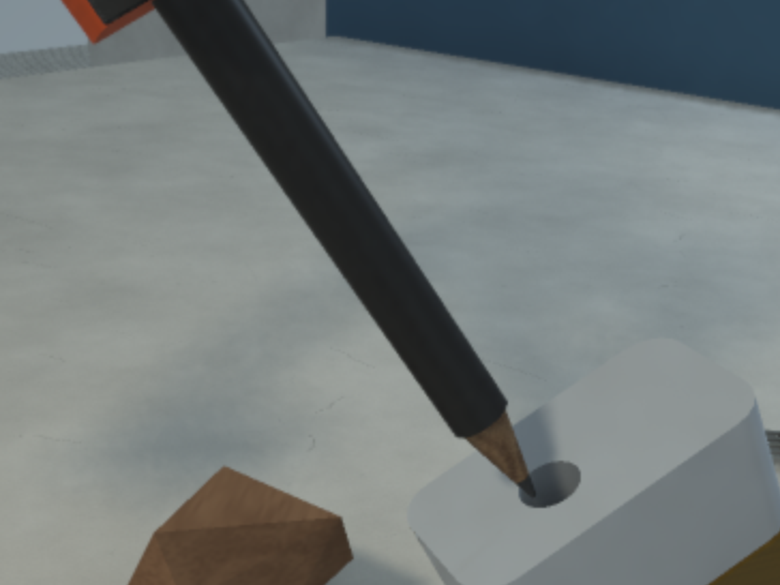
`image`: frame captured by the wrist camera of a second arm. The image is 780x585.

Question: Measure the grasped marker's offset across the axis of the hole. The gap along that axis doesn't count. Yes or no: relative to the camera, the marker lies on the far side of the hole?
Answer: No
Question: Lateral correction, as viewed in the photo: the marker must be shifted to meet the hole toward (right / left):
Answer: Right
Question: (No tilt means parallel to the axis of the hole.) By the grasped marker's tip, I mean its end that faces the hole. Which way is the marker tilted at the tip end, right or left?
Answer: Right
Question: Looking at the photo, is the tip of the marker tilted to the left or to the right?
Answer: To the right.
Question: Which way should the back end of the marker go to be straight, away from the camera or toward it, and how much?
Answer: Toward the camera, 11 degrees.
